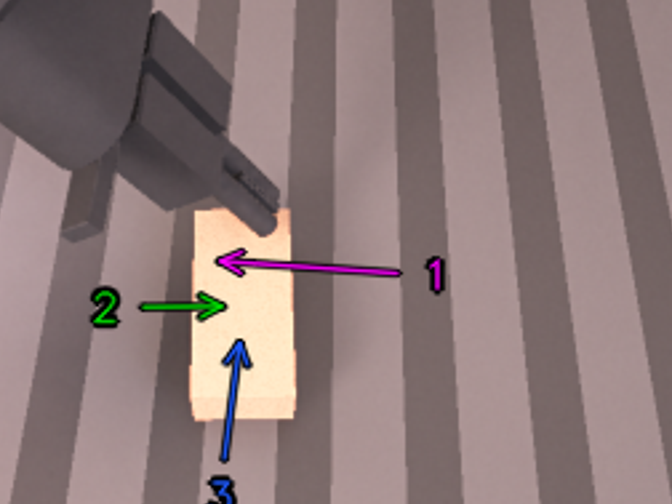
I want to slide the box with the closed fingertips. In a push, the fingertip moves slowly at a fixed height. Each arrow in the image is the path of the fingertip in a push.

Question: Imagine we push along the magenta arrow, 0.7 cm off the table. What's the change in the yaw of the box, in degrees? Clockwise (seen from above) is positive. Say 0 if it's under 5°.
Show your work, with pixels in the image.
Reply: The push goes from (398, 273) to (220, 261).
In the image, it goes mostly left.
The center of mass is at (243, 311). Projected to the push's height, it's at (243, 316).
The push's line passes above the center of mass.
Pushing left, above the center of mass, turns it counterclockwise.
Answer: -49
